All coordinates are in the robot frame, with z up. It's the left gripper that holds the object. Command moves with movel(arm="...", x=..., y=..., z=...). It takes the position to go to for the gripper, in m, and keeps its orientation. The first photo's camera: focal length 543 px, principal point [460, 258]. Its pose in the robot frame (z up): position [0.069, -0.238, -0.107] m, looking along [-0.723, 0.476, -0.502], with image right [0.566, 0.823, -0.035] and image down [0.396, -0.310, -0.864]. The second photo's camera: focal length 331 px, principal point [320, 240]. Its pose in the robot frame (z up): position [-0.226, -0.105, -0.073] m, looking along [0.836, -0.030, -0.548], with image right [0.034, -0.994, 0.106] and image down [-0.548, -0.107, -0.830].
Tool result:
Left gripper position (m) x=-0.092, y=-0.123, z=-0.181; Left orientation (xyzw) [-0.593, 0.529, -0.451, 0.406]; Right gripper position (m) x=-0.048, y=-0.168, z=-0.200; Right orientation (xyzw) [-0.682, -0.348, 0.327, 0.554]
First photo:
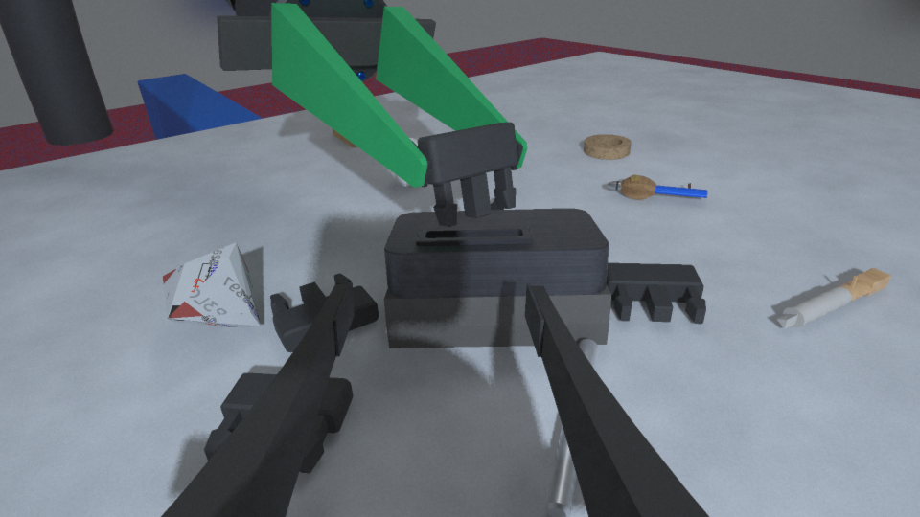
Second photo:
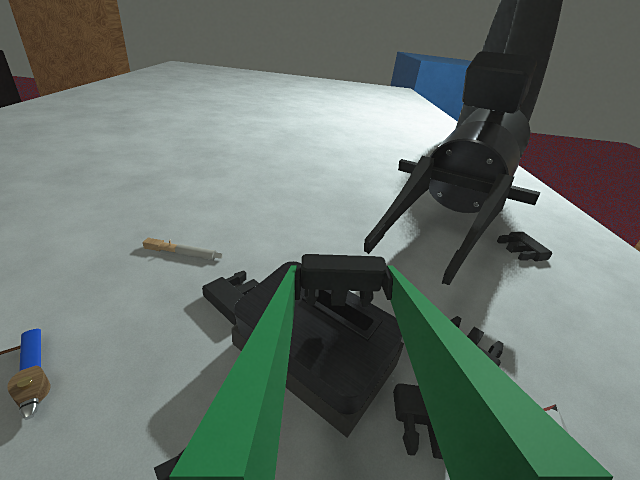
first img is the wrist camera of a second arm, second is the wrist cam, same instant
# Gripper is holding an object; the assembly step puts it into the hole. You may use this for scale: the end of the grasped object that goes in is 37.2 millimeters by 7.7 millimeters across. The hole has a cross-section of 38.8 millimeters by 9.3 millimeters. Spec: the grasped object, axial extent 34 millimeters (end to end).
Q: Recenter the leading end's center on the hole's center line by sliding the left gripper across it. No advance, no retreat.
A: movel(arm="left", x=-0.092, y=-0.125, z=-0.181)
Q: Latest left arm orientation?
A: [-0.593, 0.529, -0.451, 0.406]
